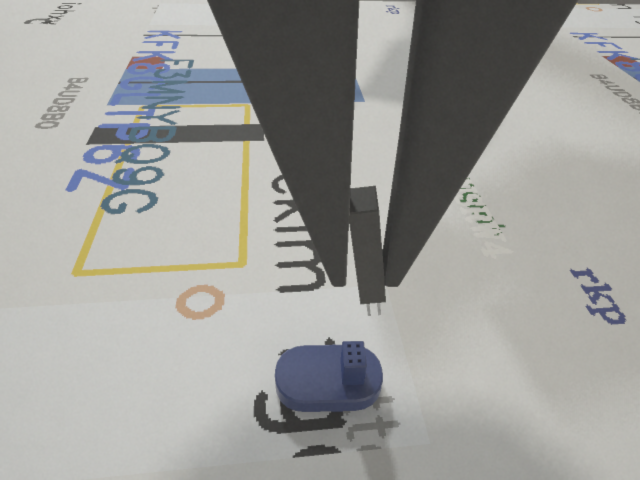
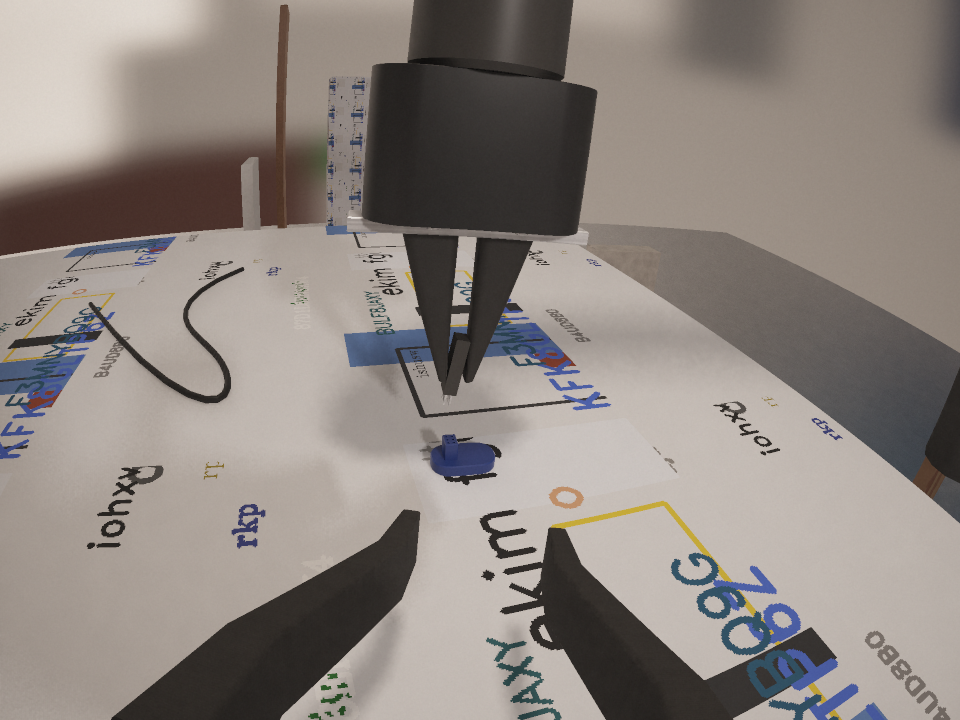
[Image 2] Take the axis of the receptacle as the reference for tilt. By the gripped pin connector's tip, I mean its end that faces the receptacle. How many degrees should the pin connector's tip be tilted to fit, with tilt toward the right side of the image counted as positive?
10°

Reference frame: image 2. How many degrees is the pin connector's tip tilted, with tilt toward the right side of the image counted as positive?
-10°

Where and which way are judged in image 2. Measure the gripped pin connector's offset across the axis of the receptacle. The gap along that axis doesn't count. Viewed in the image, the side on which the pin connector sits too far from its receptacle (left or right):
Left

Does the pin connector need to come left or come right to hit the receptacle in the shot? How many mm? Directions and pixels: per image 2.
Right, 3 mm
